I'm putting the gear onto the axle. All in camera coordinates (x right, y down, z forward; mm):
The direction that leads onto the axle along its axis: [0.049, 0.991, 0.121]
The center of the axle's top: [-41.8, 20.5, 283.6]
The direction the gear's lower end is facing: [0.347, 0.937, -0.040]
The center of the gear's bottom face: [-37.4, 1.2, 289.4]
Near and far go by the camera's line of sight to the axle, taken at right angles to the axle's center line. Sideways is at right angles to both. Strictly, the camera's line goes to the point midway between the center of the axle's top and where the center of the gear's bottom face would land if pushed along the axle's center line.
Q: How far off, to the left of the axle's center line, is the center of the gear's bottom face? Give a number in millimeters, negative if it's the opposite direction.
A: -6.4
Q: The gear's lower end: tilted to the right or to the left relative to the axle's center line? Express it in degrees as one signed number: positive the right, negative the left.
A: 16
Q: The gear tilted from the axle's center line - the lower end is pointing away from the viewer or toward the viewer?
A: toward
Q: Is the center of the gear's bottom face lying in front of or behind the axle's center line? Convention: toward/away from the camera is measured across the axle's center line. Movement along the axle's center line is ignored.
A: behind
